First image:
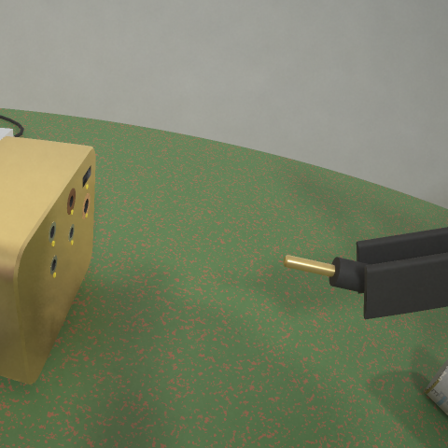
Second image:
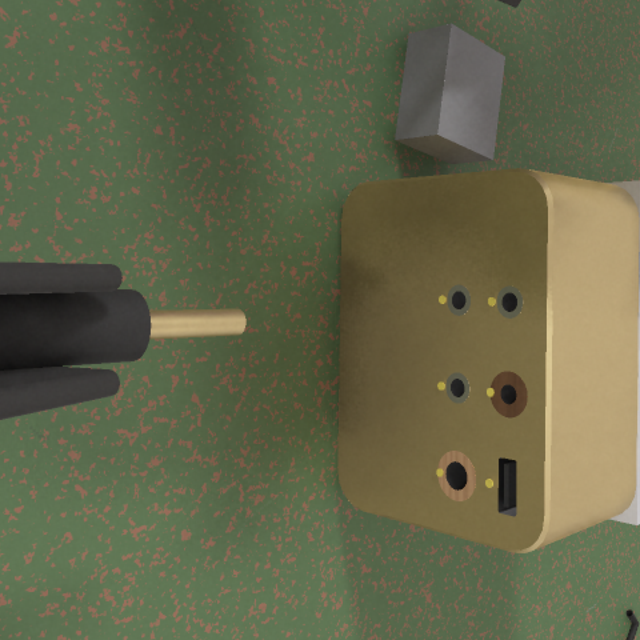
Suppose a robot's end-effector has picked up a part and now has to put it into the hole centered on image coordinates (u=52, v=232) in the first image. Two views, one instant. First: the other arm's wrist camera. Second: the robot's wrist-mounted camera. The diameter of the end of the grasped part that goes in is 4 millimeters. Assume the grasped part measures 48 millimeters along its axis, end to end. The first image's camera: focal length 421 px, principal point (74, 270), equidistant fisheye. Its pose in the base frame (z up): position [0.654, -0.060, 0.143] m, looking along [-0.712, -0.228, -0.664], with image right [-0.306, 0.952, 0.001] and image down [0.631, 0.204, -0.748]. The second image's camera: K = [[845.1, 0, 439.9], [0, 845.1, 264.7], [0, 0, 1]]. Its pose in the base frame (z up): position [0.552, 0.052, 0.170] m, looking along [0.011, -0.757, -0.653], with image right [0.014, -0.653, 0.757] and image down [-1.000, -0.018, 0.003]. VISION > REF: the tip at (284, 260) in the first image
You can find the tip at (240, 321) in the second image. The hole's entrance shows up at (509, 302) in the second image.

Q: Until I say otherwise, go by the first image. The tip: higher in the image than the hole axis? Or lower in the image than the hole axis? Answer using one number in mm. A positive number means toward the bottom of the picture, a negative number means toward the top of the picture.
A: -6.2

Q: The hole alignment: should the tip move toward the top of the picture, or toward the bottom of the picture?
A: down

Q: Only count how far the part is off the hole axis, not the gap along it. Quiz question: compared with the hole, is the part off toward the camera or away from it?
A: Toward it

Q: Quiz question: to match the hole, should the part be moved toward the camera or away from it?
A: Away from it
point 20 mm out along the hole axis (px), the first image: (109, 243)
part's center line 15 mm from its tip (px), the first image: (326, 269)
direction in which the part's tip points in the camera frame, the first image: [-0.95, -0.19, 0.25]
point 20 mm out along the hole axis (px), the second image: (452, 303)
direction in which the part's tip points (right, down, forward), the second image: [0.64, 0.02, 0.77]
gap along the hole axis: 77.5 mm
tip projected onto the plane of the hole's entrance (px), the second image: (533, 310)
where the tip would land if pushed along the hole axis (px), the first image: (53, 213)
